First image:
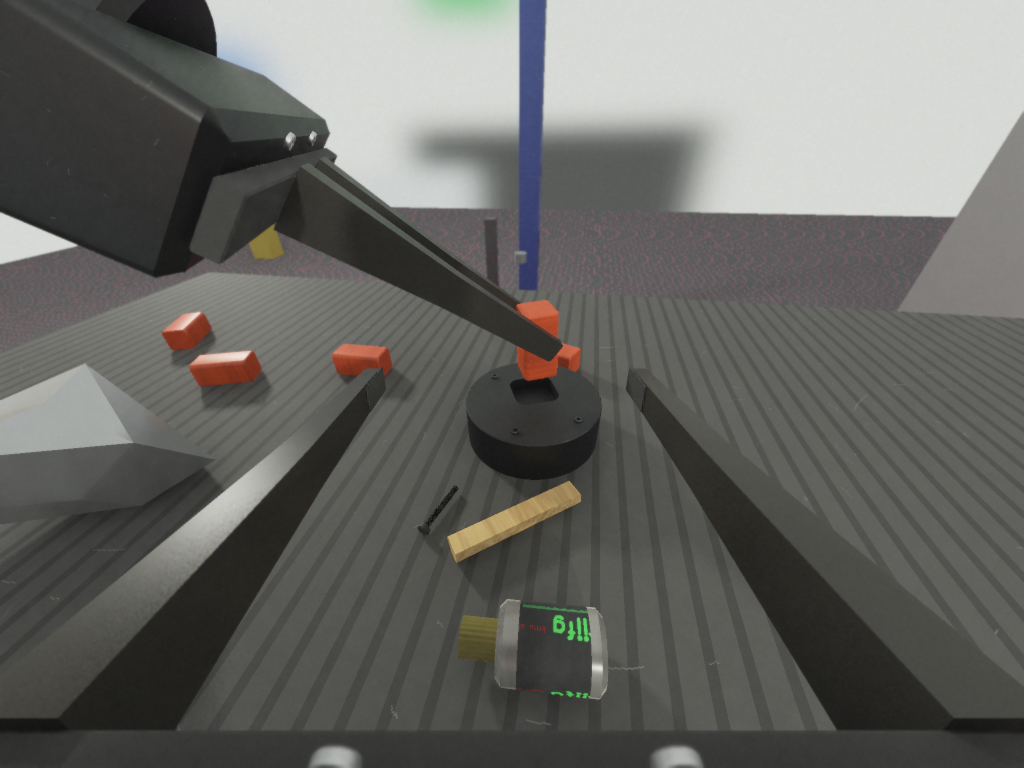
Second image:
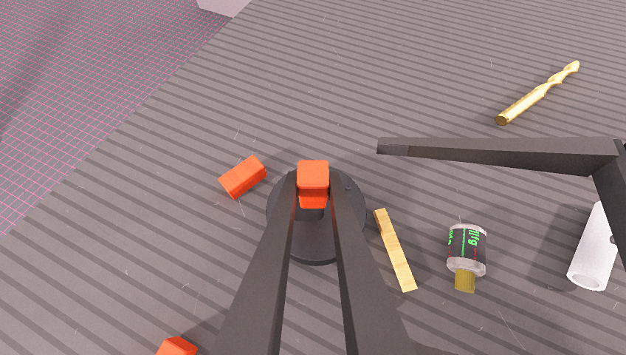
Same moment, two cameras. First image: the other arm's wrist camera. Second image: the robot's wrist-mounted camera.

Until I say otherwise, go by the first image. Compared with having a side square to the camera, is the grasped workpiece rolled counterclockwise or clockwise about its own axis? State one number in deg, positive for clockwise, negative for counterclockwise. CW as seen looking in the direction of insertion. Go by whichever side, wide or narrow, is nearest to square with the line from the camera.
-17

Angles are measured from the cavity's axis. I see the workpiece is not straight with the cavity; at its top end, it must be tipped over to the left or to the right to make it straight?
It must be tipped to the right.

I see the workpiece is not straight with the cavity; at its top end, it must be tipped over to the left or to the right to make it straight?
It must be tipped to the right.

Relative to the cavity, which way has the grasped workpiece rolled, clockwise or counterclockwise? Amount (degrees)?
0°

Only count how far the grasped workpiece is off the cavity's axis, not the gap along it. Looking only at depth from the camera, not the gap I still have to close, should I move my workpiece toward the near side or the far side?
Toward the far side.
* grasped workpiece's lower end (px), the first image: (537, 370)
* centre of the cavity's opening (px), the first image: (533, 389)
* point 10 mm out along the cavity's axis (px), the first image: (534, 375)
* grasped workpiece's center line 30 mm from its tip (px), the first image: (536, 319)
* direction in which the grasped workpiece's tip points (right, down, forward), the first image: [0.06, 0.82, 0.57]
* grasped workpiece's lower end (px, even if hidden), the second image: (313, 196)
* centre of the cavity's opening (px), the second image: (307, 205)
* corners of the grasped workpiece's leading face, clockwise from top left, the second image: (301, 185), (324, 185), (325, 207), (300, 207)
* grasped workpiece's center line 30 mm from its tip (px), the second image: (312, 177)
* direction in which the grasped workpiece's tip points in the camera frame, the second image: [0.00, 0.43, 0.90]
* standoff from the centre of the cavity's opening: 16 mm
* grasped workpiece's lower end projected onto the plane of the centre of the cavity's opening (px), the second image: (313, 204)
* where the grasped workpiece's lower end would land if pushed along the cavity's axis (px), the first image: (536, 394)

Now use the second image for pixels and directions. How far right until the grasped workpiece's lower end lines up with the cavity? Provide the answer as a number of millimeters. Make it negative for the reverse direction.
-4

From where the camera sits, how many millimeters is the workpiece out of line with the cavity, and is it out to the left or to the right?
4 mm, to the right
